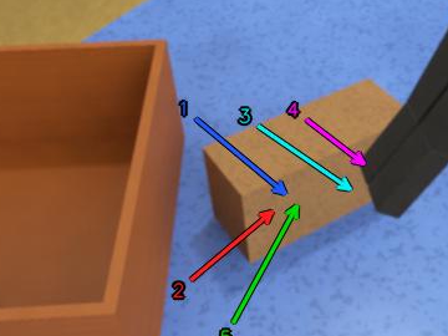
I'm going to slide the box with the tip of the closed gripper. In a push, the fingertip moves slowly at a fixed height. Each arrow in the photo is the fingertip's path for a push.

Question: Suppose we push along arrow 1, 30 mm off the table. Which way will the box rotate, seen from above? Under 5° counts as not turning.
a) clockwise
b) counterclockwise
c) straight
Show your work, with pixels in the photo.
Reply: The push goes from (196, 119) to (284, 192).
In the photo, it goes mostly right.
The center of mass is at (312, 166). Projected to the push's height, it's at (311, 149).
The push's line passes below the center of mass.
Pushing right, below the center of mass, turns it counterclockwise.
Answer: b
